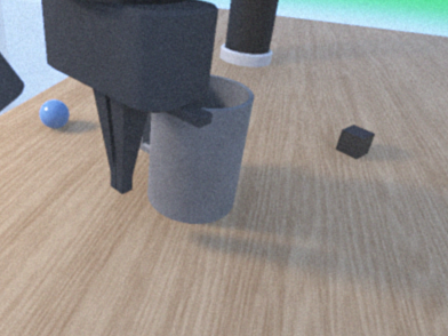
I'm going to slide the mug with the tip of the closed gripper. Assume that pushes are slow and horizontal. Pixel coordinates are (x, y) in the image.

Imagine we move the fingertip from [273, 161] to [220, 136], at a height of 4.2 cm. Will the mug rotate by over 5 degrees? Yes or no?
Yes
